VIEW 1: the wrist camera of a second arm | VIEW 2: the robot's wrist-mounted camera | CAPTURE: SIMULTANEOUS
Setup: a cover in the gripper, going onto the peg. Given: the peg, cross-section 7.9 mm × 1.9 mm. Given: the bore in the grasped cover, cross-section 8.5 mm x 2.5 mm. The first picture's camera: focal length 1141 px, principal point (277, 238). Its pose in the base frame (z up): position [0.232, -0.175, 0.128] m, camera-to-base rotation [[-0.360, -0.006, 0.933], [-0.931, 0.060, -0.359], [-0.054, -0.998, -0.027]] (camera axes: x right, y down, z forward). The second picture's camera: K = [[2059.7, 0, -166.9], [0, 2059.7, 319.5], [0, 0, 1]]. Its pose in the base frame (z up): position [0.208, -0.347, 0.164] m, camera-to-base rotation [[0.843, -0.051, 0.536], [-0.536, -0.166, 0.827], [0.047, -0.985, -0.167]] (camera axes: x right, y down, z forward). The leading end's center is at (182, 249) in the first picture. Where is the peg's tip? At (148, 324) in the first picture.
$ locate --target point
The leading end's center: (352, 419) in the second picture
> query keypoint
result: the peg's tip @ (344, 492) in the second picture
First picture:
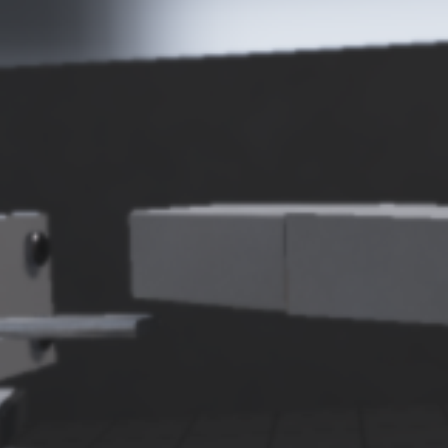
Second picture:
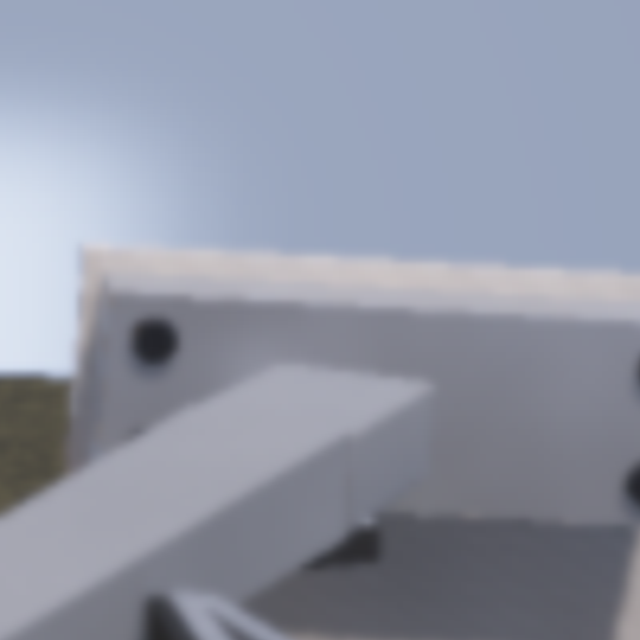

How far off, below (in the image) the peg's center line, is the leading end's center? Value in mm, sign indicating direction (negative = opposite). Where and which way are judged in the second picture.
-8
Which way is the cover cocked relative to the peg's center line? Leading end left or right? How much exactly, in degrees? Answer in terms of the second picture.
right, 28°
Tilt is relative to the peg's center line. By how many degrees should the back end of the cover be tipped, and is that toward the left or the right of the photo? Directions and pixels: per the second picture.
28°, toward the right.
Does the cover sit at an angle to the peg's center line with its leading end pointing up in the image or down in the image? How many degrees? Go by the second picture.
up, 1°
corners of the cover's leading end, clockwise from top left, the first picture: (127, 211), (230, 204), (233, 284), (130, 298)
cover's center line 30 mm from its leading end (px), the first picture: (394, 259)
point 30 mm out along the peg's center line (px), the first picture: (409, 318)
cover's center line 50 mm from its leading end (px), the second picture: (133, 550)
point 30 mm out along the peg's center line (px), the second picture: (403, 579)
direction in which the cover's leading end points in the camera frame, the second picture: [0.54, -0.16, 0.83]
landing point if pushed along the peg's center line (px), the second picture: (343, 408)
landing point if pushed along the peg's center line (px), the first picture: (141, 251)
